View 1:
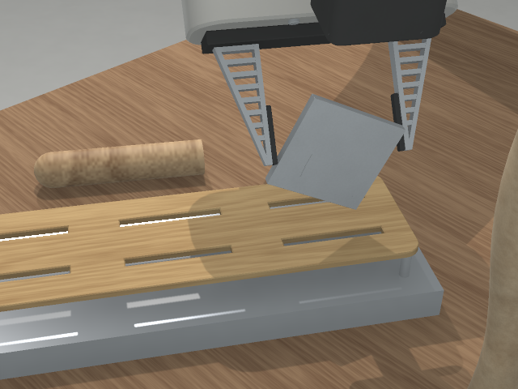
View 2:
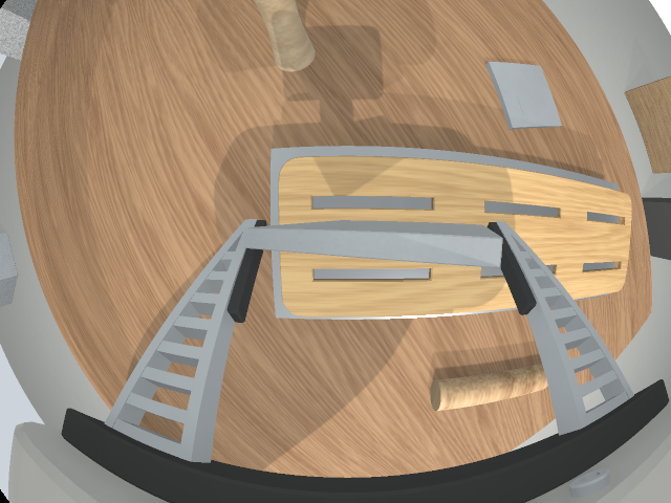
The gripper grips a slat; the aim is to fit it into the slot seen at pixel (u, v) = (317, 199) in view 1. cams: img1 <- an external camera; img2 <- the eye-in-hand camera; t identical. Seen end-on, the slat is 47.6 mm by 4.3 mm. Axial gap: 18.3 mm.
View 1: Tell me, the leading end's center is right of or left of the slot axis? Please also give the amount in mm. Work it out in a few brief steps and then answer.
Leading end at (311, 194), slot at (317, 199)
Gap along the axis ≈ 18.3 mm
Pushed straight in, it lands at (309, 226)
Its miss has a component of 6.0 px left
Scale that way ≈ 2.09 px/mm
Offset = 6.0 / 2.09 = 2.9 mm
Answer: Left, 2.9 mm

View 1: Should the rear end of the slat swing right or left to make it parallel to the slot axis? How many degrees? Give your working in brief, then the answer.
Leading end at (311, 194)
30 mm back along its center line: (342, 141)
If it were straight, that would be at (314, 138)
The difference has a component of 28.2 px right
At about 2.28 px/mm, that's 28.2 / 2.28 = 12.4 mm
Its rear end leans asin(12.4 / 30) = 24° that way, so its leading end points left
Answer: Left, 24°

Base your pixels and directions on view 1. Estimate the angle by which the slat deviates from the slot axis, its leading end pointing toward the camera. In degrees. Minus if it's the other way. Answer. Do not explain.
8

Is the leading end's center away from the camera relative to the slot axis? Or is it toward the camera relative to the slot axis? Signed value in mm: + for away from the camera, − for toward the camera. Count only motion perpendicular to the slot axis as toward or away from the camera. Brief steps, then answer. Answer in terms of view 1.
View 1: leading end at (311, 194), slot at (317, 199)
View 2: leading end at (408, 228), slot at (373, 275)
Let g be the gap along the axis, d the offset away from view 1's camera, and s the offset to the right in view 1
s ≈ -2.9 mm
In view 1 it looks 2.1 mm out along the axis: 0.81 g + 0.59 d = 2.1
In view 2 it looks 16.2 mm across the axis (right is positive): -0.65 d - 0.76 s = 16.2
Solving: g = 18.3 mm, d = -21.5 mm
Answer: -21.5
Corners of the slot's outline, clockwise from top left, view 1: (268, 202), (362, 191), (365, 196), (270, 208)
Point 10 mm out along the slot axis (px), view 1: (318, 183)
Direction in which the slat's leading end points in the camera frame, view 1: [-0.43, 0.78, 0.45]
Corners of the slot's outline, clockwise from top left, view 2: (312, 269), (431, 268), (430, 279), (313, 280)
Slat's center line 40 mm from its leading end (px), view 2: (360, 240)
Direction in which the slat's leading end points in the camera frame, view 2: [0.43, -0.13, 0.89]
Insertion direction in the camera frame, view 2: [0.00, -0.14, 0.99]
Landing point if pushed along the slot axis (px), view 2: (397, 225)
